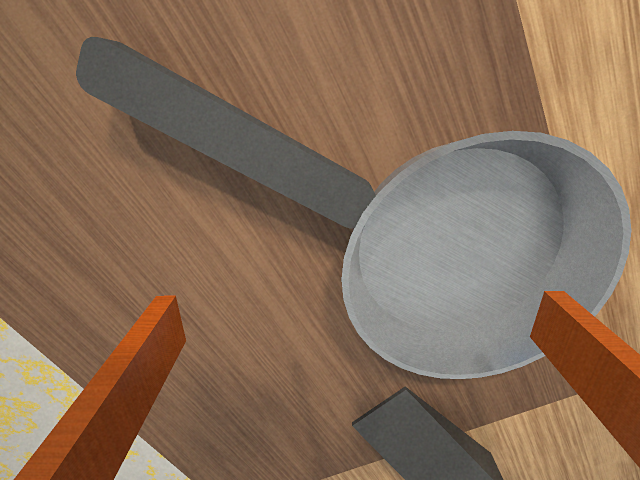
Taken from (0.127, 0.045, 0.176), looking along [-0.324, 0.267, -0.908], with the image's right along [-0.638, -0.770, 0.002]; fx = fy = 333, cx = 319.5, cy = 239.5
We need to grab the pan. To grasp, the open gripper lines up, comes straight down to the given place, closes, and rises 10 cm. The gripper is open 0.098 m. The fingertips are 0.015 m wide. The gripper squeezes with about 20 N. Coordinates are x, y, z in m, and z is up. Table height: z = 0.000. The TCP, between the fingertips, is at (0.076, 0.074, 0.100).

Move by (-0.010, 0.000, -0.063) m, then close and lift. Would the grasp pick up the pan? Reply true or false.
false

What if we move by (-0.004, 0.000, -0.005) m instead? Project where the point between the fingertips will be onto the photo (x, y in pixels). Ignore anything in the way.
(363, 313)

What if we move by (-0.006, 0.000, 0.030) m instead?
(391, 423)
